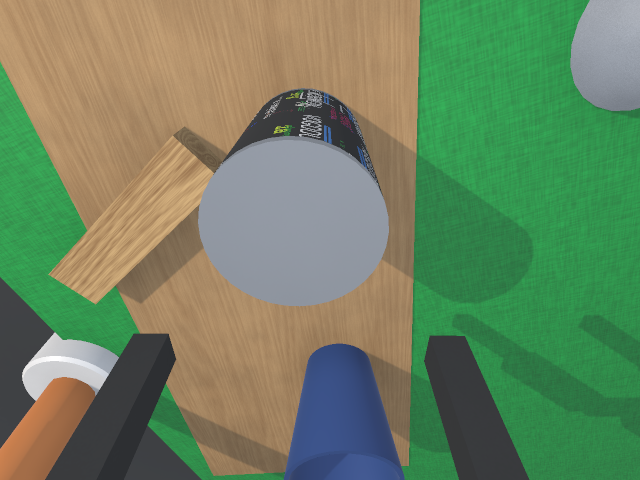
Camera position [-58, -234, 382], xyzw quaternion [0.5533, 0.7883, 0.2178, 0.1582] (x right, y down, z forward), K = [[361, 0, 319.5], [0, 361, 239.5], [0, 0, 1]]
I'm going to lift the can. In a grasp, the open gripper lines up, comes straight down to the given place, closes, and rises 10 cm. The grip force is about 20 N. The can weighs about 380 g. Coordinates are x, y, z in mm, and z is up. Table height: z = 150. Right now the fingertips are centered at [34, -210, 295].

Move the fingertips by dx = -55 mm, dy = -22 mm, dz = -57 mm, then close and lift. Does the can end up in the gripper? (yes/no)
no

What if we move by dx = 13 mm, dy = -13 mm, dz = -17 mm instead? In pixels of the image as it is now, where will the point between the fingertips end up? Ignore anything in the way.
[260, 324]

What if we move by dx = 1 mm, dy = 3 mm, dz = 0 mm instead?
[306, 348]

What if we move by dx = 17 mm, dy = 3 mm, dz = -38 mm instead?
[299, 306]

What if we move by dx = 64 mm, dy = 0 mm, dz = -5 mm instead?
[255, 430]

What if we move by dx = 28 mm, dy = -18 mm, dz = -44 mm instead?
[251, 304]

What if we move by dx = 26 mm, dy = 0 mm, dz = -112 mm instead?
[297, 236]

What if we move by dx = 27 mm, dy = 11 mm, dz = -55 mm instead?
[310, 302]

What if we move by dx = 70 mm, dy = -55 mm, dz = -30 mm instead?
[149, 365]
